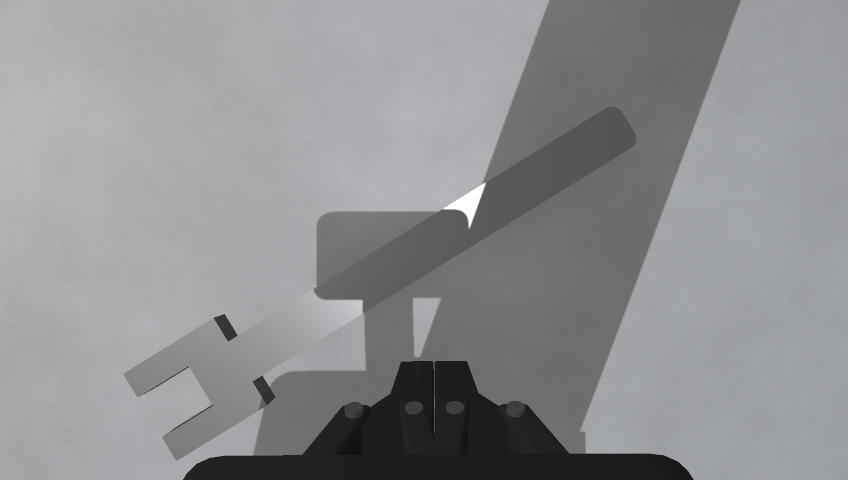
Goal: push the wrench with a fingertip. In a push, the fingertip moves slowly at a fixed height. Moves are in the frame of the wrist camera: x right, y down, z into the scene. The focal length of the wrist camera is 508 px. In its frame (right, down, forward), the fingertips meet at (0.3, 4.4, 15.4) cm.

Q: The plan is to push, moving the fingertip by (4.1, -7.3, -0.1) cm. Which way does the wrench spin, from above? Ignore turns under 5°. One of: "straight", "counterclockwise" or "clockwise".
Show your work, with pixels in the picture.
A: The push goes from (434, 384) to (568, 142).
In the picture, it goes mostly up.
The center of mass is at (366, 283).
The push's line passes right of the center of mass.
Pushing up, right of the center of mass, turns it counterclockwise.
Answer: counterclockwise
